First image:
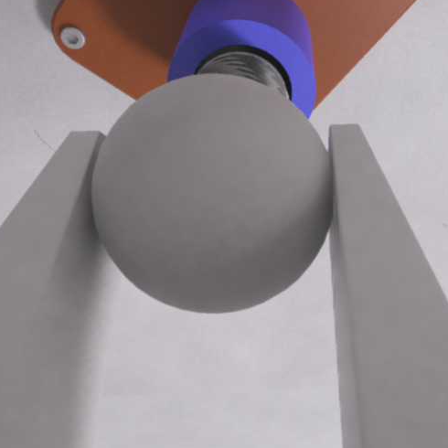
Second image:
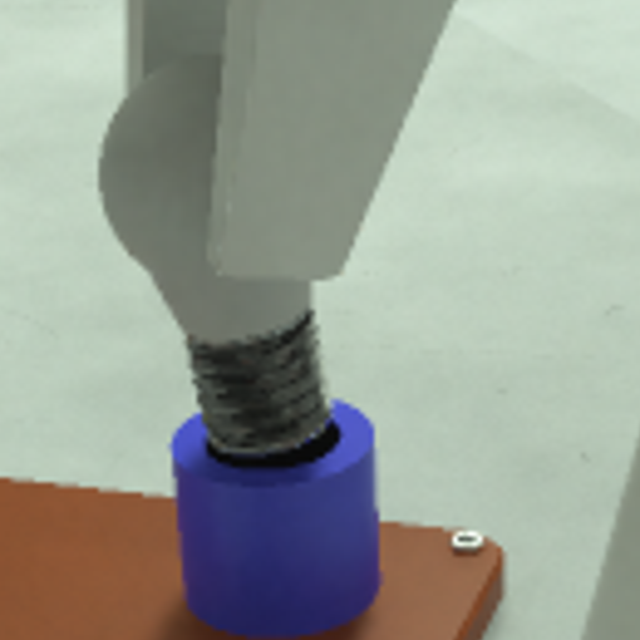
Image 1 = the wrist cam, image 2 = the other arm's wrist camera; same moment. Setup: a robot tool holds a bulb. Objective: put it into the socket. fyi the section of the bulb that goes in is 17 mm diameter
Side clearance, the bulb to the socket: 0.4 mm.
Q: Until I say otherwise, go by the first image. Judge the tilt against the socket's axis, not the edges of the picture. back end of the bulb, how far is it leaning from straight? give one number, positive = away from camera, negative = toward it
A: -8°
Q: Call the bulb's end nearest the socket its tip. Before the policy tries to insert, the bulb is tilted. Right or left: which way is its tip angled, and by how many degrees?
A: Right, 2 degrees
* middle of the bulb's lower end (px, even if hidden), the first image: (240, 97)
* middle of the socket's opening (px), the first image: (242, 92)
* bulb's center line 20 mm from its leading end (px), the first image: (229, 143)
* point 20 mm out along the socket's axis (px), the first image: (234, 153)
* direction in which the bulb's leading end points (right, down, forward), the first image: [-0.03, -0.48, 0.88]
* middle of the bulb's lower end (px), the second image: (270, 424)
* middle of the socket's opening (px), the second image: (272, 438)
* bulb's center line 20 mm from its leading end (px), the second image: (239, 285)
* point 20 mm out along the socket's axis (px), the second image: (262, 294)
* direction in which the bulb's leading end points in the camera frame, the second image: [0.24, 0.80, 0.55]
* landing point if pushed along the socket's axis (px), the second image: (271, 439)
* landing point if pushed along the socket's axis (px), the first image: (241, 91)
